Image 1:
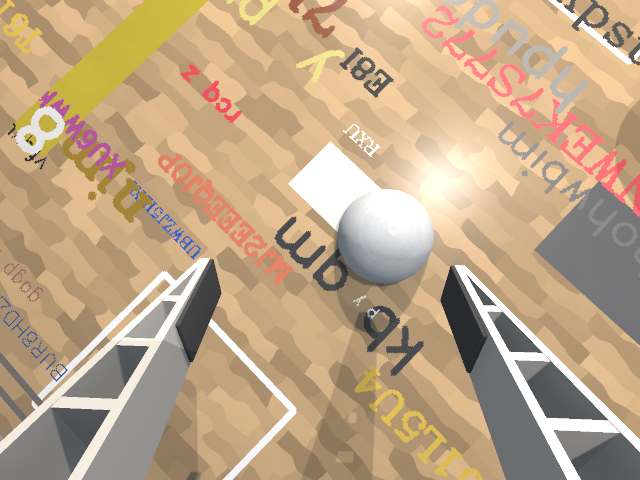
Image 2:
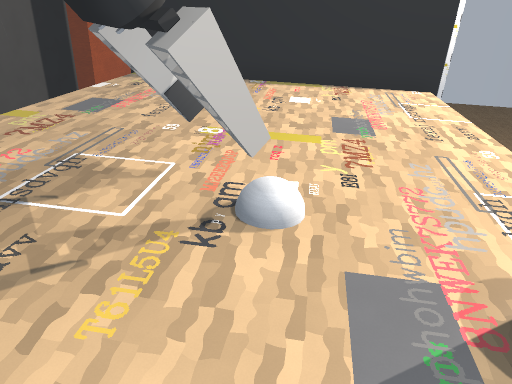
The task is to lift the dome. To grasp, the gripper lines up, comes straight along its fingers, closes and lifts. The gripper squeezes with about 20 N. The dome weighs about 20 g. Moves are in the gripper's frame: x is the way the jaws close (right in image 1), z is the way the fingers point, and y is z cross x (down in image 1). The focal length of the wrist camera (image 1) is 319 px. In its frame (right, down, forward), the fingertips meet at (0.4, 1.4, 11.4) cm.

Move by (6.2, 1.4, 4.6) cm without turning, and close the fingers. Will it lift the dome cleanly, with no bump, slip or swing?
No

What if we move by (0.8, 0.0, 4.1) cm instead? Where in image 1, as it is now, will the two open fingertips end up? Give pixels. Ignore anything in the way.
(261, 218) and (437, 222)

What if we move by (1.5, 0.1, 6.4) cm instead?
(284, 197) and (440, 200)

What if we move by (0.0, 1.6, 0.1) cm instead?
(225, 305) and (435, 312)

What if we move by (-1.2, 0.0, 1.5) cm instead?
(198, 250) and (402, 256)

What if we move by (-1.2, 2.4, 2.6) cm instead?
(218, 277) and (391, 282)

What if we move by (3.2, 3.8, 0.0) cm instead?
(308, 346) and (501, 354)

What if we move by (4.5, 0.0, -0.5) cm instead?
(344, 289) and (585, 296)
